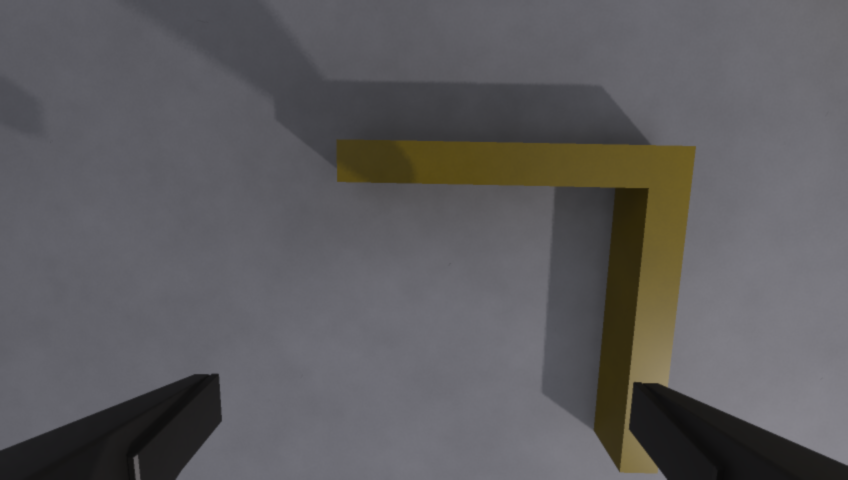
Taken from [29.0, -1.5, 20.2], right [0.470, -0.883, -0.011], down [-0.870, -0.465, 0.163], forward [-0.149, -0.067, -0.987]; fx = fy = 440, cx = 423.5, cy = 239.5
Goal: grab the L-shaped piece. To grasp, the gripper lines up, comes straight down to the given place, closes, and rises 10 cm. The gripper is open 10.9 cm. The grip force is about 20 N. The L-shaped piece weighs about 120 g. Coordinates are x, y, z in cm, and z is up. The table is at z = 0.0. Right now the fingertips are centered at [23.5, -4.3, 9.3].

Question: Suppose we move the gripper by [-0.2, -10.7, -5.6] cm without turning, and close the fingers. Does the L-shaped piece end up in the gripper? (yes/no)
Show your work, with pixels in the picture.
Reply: Open fingertips: [521, 445] and [788, 450]
Their height above the table: 3.7 cm
Way in: clear.
Between the pads: nothing. They close 0.7 cm short of it.
Answer: no
